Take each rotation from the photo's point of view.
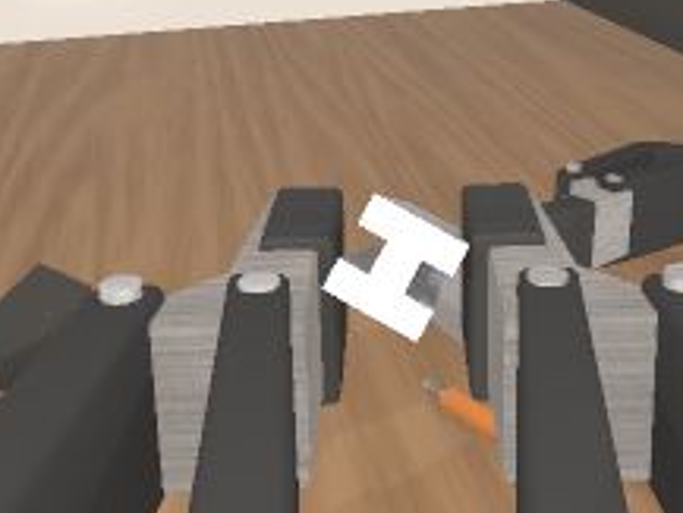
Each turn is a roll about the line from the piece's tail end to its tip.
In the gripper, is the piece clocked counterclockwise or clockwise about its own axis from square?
Clockwise
